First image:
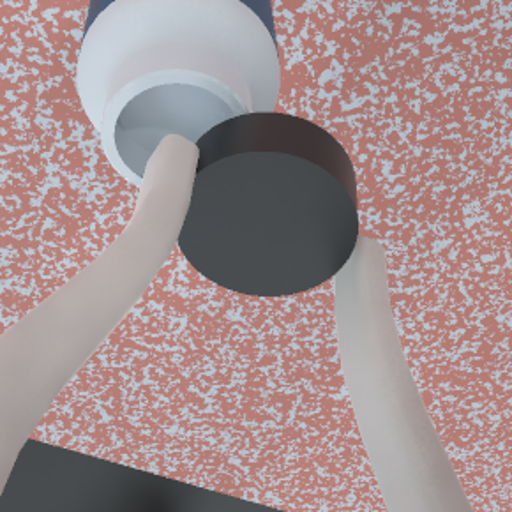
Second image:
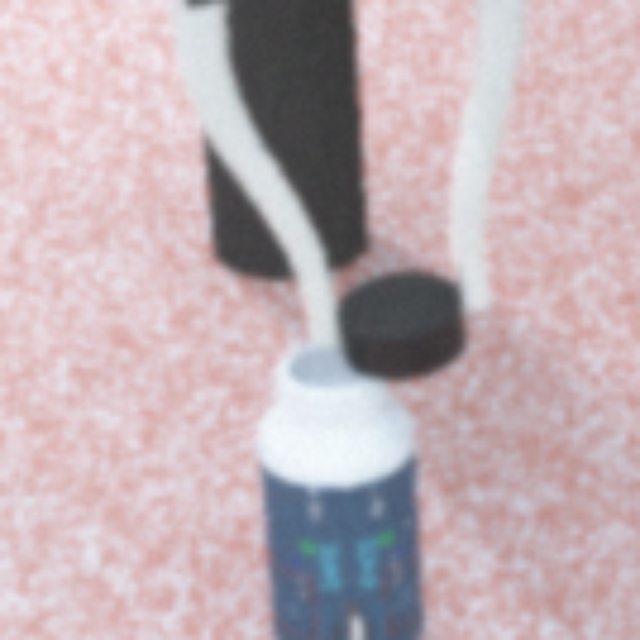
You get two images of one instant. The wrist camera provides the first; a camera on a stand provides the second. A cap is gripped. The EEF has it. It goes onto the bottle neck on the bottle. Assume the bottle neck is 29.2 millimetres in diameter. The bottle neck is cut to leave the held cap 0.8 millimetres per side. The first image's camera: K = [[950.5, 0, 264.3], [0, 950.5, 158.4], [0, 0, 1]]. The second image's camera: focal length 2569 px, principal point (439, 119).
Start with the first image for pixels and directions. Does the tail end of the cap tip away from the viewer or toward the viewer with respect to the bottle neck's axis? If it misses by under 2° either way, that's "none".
none

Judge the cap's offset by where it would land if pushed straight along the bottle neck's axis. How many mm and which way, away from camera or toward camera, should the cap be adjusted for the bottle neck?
10.3 mm toward the camera.

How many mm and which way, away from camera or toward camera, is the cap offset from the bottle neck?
10.3 mm away from the camera.

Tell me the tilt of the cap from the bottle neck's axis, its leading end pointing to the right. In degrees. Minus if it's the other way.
6

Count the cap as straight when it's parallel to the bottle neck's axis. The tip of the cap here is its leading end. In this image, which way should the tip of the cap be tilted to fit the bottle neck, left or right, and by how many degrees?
Left, 6 degrees
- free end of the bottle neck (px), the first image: (177, 137)
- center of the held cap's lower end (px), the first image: (268, 185)
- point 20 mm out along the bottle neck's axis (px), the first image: (175, 201)
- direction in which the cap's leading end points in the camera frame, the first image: [0.05, -0.56, 0.82]
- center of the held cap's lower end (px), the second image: (405, 346)
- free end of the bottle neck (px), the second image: (332, 366)
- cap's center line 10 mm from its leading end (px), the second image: (400, 315)
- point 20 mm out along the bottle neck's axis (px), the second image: (328, 299)
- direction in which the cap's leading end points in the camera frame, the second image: [0.12, 0.88, 0.46]
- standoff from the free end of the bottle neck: 2.5 mm
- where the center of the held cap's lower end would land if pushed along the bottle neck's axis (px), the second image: (405, 355)
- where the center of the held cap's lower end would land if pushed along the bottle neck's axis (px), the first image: (267, 177)

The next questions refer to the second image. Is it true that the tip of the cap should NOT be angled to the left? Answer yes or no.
no

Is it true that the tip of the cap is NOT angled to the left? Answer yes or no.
yes
